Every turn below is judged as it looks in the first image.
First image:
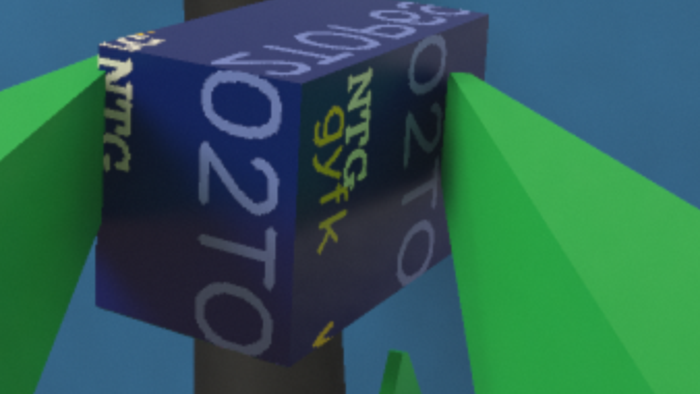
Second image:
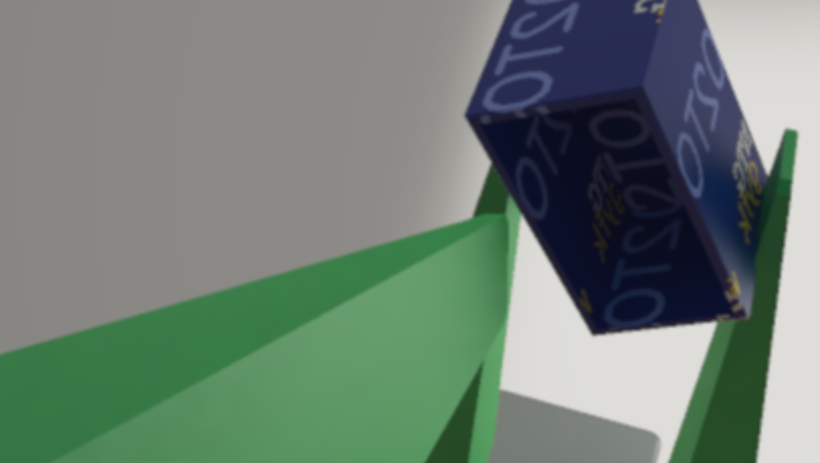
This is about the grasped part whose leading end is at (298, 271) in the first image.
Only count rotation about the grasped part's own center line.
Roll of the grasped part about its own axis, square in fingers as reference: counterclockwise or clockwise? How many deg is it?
clockwise, 30 degrees
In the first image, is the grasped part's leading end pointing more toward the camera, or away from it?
away
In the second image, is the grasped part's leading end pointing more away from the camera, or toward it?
toward
